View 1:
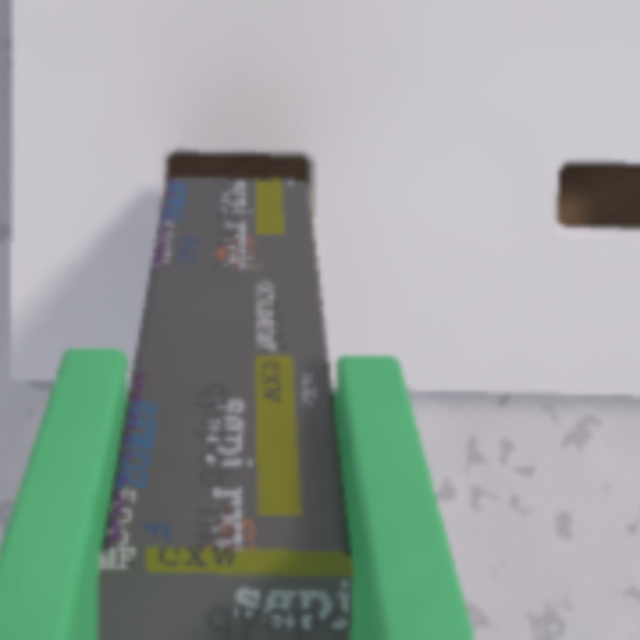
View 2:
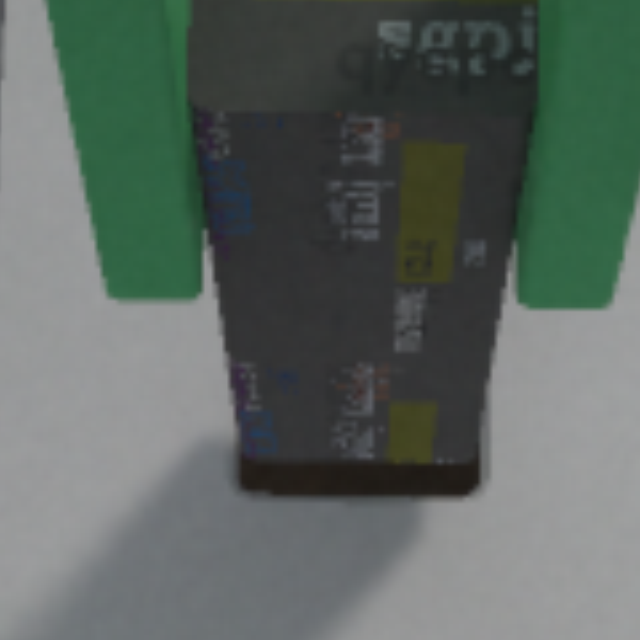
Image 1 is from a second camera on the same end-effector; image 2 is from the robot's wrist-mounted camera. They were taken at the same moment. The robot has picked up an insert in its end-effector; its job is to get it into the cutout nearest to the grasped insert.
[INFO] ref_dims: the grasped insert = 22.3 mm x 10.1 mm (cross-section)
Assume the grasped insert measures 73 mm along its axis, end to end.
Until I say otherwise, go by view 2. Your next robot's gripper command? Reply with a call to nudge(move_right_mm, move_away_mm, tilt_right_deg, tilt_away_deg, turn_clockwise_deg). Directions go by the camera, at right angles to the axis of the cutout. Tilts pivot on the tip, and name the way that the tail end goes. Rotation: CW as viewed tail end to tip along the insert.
nudge(0.0, -0.2, 0, 0, 0)
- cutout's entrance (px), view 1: [237, 189]
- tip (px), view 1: [236, 210]
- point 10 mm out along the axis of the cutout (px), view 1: [236, 219]
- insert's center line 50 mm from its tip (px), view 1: [230, 426]
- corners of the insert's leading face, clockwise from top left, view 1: [164, 177], [310, 180], [308, 244], [163, 240]
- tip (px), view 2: [359, 410]
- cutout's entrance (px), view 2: [358, 436]
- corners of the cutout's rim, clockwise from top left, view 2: [238, 377], [481, 382], [480, 496], [235, 491]
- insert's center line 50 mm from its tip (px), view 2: [361, 189]
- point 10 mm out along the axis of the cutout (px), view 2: [359, 403]
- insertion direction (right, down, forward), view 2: [-0.01, 0.18, 0.98]
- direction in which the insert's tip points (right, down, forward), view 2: [-0.01, 0.18, 0.98]
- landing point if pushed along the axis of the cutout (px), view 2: [358, 434]
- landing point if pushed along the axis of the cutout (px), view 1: [237, 188]
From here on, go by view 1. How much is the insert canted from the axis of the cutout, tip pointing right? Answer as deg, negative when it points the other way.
0.2
